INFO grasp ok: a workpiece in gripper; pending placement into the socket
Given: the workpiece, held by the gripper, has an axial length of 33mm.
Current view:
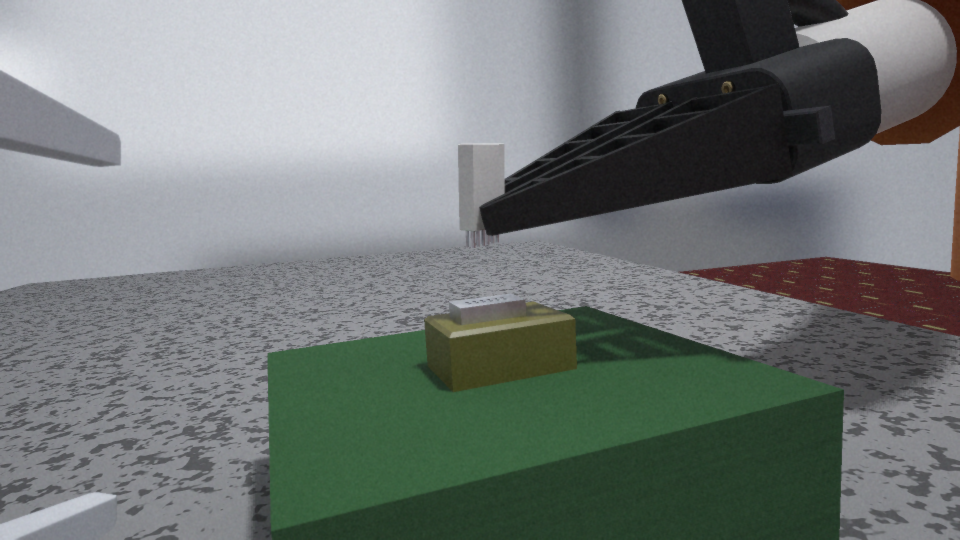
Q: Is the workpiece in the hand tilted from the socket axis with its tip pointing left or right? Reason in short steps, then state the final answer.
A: Tip at (482, 244)
30 mm back along its center line: (481, 152)
If it were straight, that would be at (477, 152)
The difference has a component of 4.5 px right
At about 3.11 px/mm, that's 4.5 / 3.11 = 1.4 mm
Its tail end leans asin(1.4 / 30) = 3° that way, so its tip points left
Answer: Left
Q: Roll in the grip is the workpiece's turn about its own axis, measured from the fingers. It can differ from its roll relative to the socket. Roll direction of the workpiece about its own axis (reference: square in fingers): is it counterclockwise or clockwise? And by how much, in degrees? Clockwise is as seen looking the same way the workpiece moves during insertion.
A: Counterclockwise, 31 deg
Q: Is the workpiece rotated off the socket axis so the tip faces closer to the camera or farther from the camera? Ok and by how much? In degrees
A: Farther, 4 deg
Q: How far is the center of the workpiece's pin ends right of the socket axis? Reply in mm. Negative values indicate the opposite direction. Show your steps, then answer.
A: Tip at (482, 244), socket at (486, 300)
Gap along the axis ≈ 18.9 mm
Pushed straight in, it lands at (486, 300)
Its miss has a component of 0.5 px left
Scale that way ≈ 2.98 px/mm
Offset = 0.5 / 2.98 = 0.2 mm
Answer: -0.2
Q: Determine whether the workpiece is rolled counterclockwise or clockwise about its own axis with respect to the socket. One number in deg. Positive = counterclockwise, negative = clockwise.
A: 31
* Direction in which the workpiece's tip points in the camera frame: [0.01, 0.98, 0.22]
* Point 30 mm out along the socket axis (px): (481, 211)
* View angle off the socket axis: 79 deg
